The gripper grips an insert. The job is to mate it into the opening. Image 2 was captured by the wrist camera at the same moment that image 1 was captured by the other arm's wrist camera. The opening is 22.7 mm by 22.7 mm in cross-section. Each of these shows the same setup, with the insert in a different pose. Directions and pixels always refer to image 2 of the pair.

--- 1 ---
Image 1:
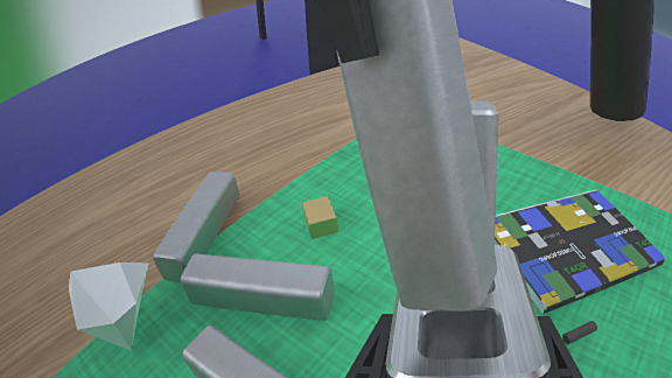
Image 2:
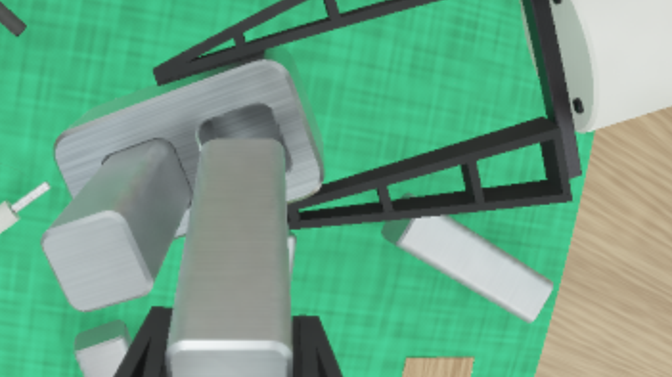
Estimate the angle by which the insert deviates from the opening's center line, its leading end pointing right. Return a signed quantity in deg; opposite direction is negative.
-6

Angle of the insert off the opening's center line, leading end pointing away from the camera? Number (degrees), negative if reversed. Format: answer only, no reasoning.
-8

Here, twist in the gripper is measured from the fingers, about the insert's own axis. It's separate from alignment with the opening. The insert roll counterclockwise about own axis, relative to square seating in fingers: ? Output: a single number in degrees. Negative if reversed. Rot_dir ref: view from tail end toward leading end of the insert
+5

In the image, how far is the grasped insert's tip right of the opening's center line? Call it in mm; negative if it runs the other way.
+1.8

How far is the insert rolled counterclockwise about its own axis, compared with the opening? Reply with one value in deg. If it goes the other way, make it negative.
-20

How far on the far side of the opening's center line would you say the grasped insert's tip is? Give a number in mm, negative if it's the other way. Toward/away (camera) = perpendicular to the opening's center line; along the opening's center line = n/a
+2.2
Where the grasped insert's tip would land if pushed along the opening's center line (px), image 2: (247, 158)

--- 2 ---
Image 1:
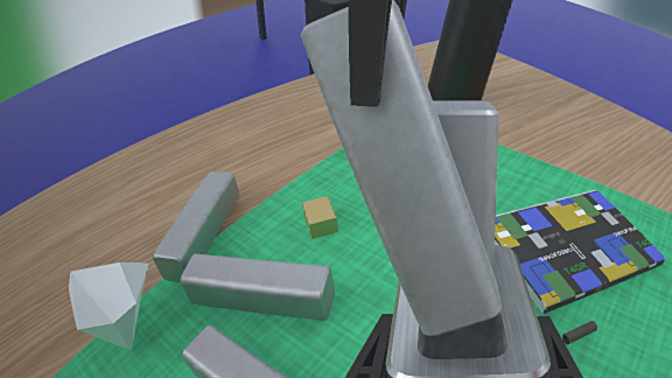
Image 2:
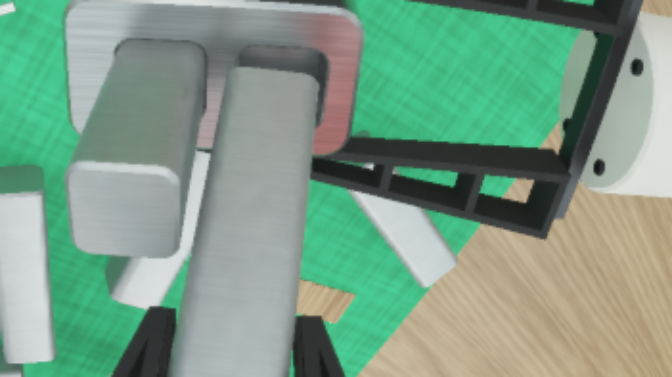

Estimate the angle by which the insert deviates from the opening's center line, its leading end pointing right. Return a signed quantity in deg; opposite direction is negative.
+6

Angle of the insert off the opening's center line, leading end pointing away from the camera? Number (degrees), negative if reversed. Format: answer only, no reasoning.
-19

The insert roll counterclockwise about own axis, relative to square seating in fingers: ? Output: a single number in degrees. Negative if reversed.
+1

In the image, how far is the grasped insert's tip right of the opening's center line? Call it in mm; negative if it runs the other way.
-2.3

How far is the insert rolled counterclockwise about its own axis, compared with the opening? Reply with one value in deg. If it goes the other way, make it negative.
0

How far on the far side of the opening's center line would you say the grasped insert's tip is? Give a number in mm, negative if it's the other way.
-0.4
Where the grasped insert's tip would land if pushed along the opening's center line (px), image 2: (271, 87)

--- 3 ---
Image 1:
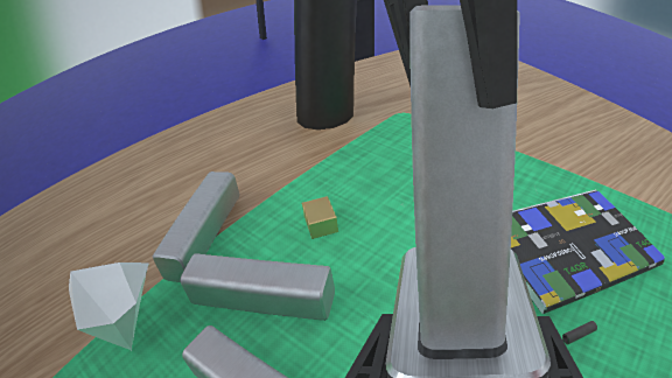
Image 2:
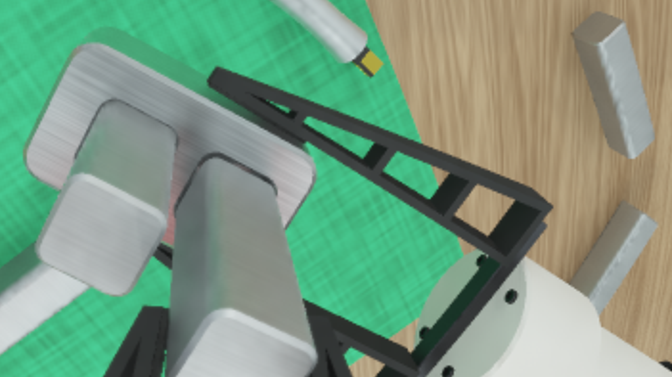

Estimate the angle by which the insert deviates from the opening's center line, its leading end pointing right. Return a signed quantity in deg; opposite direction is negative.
0

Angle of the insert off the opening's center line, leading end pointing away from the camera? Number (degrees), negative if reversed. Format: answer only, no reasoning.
0

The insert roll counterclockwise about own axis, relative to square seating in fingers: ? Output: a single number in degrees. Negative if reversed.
-27

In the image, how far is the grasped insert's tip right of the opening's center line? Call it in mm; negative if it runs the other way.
0.0

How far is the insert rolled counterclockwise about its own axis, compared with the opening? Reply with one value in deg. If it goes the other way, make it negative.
0

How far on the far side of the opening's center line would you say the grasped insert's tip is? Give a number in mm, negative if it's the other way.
-0.1
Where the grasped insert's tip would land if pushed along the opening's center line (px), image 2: (225, 201)

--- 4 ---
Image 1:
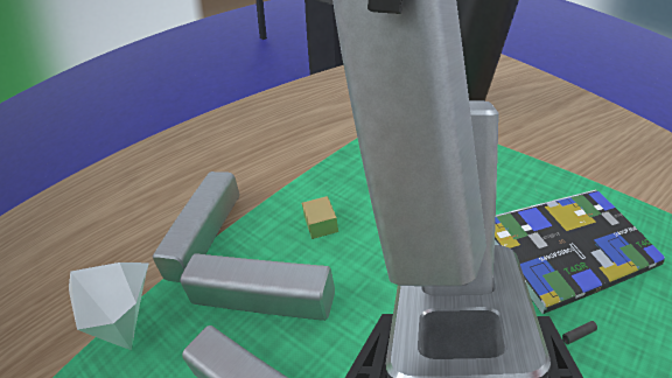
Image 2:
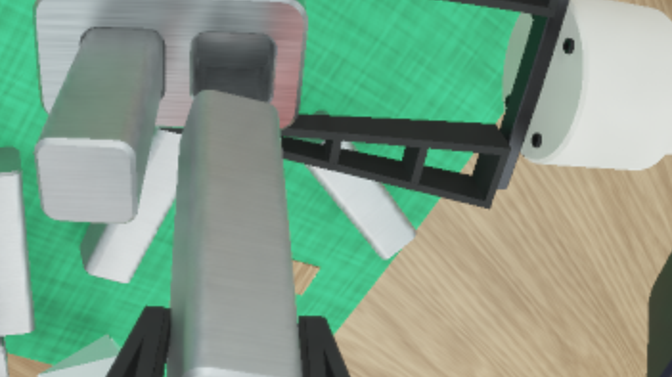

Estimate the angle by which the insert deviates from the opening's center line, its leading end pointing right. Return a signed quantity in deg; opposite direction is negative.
-2

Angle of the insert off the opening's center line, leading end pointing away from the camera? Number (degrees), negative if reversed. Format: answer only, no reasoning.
-8

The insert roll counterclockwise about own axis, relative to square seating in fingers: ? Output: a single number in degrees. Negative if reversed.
-15

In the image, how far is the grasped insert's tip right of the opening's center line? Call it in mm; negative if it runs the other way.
-0.5

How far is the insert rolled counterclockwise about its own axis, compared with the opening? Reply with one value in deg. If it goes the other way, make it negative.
-14

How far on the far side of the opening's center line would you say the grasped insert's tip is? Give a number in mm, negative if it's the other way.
+5.6
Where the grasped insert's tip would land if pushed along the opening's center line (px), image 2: (229, 88)

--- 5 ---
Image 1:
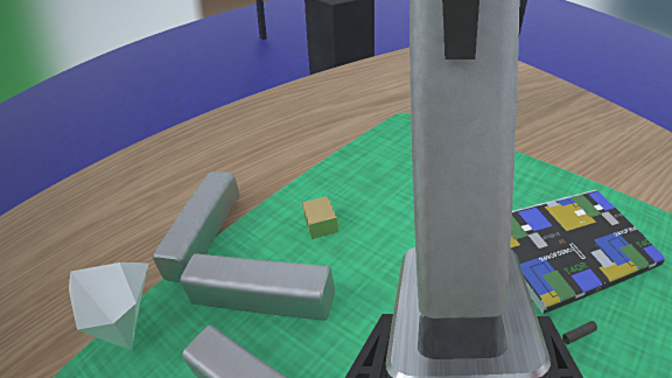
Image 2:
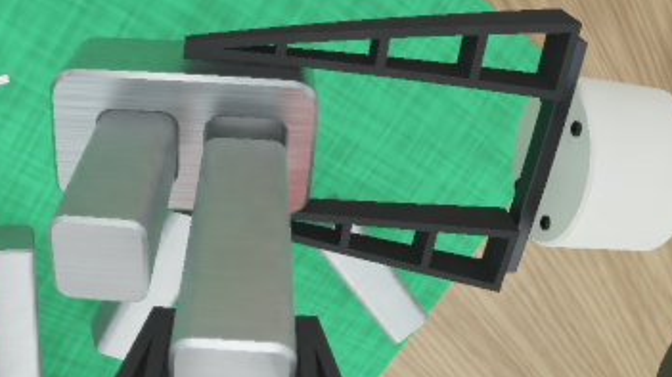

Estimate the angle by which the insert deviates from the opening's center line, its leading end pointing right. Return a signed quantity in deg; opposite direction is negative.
0

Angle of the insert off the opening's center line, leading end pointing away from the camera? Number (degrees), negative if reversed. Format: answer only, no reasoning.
0

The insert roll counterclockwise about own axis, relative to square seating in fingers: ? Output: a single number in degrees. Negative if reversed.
0

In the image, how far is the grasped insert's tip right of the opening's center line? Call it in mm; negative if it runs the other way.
0.0

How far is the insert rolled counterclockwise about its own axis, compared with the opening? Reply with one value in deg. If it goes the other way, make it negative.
0

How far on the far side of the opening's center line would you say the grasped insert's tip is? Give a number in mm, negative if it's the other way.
0.0
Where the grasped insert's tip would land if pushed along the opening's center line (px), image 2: (244, 155)

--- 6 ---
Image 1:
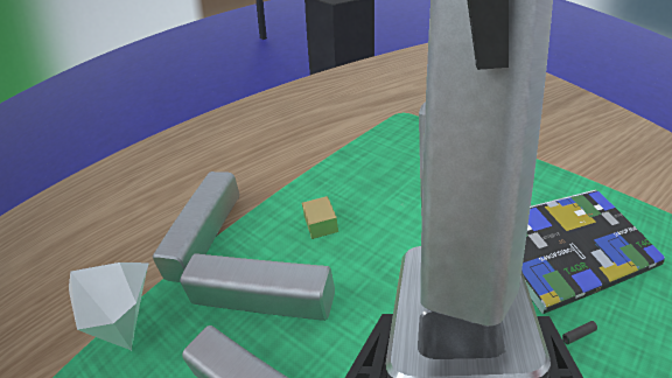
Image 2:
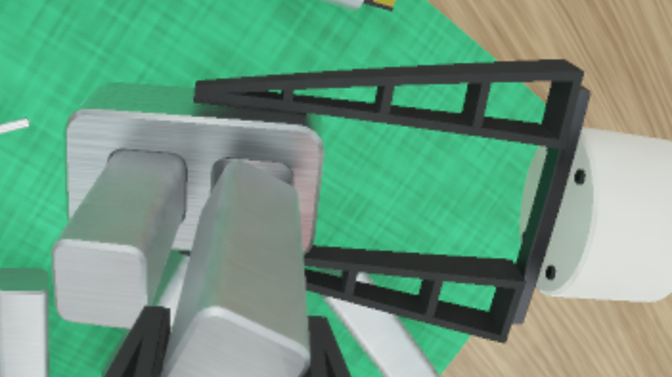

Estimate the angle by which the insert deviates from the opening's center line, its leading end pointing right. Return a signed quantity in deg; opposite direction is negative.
-2

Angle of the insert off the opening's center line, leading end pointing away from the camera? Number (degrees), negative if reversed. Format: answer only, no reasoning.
+3

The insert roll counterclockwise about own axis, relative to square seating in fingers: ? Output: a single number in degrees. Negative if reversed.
-24

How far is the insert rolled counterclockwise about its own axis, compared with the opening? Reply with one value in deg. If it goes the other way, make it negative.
-24

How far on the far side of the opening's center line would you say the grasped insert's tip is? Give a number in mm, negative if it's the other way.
-2.5
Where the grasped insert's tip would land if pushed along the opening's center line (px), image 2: (252, 190)
